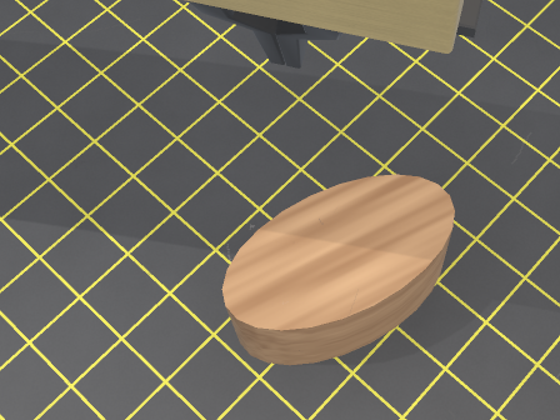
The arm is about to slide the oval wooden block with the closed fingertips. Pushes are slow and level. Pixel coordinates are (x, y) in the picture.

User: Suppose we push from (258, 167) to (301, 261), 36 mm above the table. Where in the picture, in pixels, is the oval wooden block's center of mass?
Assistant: (341, 271)

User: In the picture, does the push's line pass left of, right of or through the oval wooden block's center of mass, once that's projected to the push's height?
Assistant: Left of it

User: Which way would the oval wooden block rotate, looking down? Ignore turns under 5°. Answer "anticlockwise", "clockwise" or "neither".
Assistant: anticlockwise
